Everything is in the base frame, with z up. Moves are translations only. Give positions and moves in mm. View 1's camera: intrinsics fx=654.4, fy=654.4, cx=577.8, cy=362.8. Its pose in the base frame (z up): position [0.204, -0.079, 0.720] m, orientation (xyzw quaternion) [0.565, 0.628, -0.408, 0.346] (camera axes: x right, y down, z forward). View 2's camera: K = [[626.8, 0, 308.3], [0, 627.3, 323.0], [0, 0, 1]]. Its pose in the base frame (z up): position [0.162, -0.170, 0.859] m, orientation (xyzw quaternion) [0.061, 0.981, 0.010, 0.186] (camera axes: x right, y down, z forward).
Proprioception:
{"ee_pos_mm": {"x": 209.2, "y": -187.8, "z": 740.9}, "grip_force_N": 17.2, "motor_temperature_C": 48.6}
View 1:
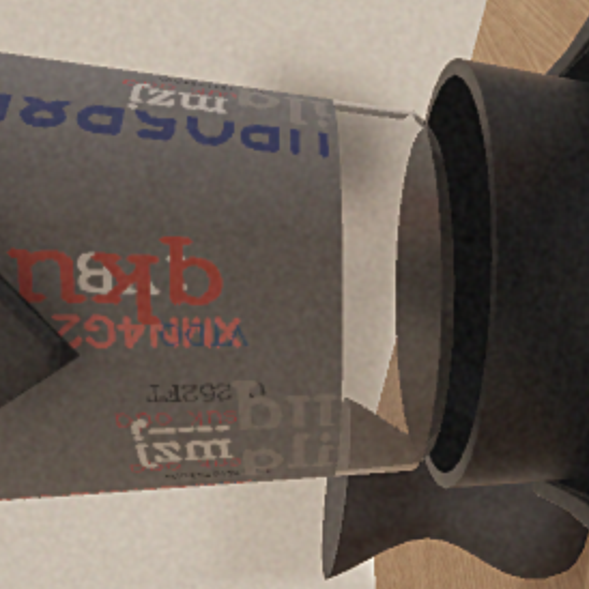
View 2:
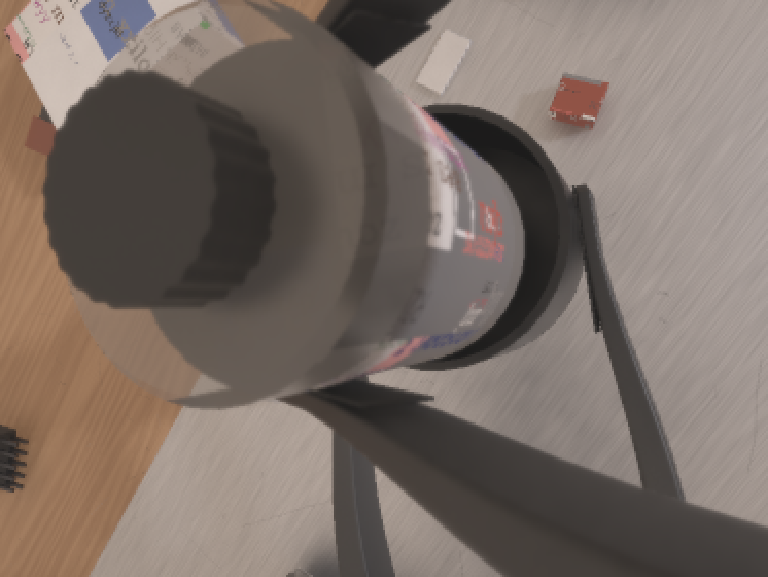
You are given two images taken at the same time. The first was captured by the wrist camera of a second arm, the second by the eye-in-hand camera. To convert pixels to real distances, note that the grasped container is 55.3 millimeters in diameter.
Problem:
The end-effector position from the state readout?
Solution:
{"x": 209.2, "y": -187.8, "z": 740.9}

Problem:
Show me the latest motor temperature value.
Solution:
48.6 C
